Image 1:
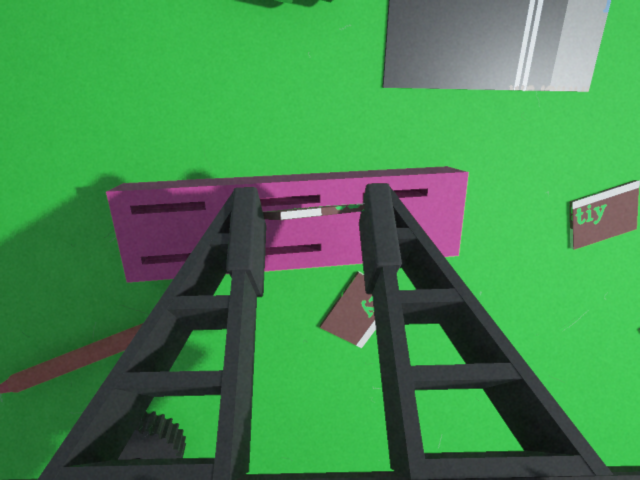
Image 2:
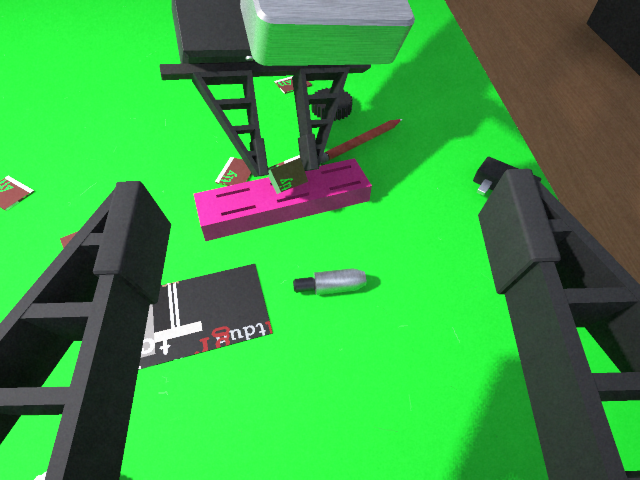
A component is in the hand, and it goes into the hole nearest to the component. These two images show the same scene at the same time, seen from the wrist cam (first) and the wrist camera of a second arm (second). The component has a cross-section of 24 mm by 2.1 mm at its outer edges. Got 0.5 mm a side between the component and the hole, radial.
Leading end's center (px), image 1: (288, 212)
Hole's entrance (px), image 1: (285, 200)
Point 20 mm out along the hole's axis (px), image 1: (290, 215)
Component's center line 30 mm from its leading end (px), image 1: (322, 211)
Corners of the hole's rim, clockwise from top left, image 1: (250, 198), (320, 194), (320, 202), (251, 207)
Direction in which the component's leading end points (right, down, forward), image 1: [-0.35, -0.07, 0.93]
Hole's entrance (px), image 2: (293, 197)
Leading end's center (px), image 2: (292, 186)
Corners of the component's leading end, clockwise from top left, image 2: (276, 191), (307, 179), (308, 181), (277, 194)
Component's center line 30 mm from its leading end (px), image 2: (283, 164)
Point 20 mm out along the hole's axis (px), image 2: (292, 177)
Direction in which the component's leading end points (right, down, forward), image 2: [0.13, 0.35, 0.93]
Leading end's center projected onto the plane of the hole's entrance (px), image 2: (292, 195)
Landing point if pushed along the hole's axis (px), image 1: (286, 206)
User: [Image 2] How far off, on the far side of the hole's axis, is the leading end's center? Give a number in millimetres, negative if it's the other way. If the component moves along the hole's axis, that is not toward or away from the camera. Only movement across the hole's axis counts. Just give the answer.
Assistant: 1.8
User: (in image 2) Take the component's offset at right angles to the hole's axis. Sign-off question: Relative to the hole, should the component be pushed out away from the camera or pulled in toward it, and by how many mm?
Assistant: In toward the camera, 1.8 mm
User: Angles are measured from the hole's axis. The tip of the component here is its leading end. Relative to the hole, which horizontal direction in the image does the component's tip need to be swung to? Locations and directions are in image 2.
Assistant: Left
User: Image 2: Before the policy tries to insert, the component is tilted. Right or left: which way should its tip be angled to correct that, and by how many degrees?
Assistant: Left, 10.0 degrees
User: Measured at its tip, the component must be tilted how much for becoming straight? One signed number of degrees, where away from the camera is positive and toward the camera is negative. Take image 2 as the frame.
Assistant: -17.4°
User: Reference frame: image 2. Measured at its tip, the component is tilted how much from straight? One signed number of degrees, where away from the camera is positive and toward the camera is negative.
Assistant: +17.4°
